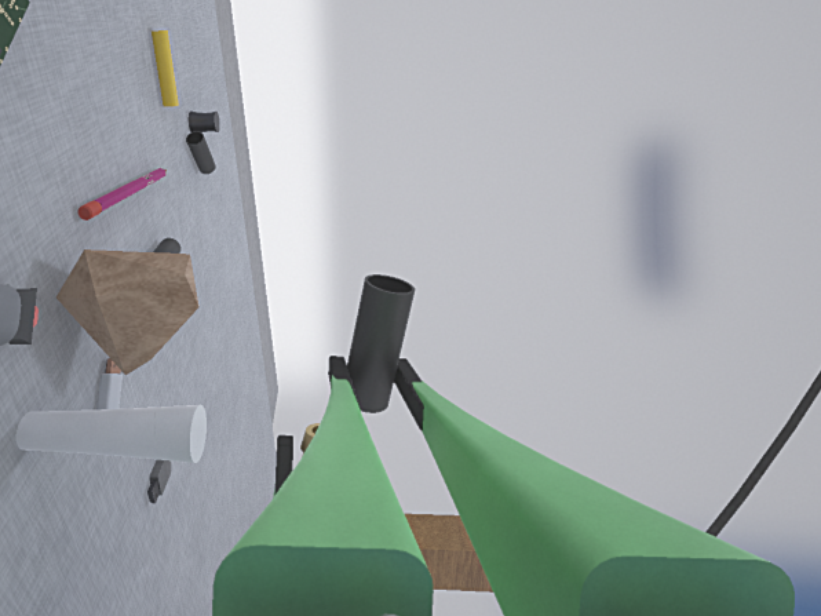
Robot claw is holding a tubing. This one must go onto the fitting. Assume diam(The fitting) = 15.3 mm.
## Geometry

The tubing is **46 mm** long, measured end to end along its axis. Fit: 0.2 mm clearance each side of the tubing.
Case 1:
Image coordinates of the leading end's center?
[364, 398]
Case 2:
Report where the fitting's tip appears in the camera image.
[322, 430]
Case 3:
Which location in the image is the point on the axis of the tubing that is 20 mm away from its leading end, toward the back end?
[375, 350]
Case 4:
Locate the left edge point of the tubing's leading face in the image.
[341, 393]
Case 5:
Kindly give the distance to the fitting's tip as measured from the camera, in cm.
19.3 cm
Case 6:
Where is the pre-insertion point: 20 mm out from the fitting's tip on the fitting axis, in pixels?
[324, 375]
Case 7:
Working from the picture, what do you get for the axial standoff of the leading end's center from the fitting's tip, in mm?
9
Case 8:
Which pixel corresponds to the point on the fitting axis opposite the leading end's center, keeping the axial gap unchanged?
[323, 405]
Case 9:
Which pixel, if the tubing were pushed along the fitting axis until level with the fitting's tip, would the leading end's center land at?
[363, 422]
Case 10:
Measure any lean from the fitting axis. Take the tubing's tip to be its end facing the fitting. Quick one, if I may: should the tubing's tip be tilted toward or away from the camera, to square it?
Toward
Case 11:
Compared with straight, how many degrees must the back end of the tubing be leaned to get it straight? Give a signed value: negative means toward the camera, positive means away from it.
+10.3°
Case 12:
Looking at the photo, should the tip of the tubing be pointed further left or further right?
It should be pointed further right.
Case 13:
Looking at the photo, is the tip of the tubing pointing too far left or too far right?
It's pointing too far left.
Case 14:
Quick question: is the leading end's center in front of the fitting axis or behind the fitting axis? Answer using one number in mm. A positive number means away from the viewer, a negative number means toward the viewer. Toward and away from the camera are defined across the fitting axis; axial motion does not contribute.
10
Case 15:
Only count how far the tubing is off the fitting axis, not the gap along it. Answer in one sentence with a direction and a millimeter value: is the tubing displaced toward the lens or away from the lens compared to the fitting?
It is displaced 10 mm away from the lens.
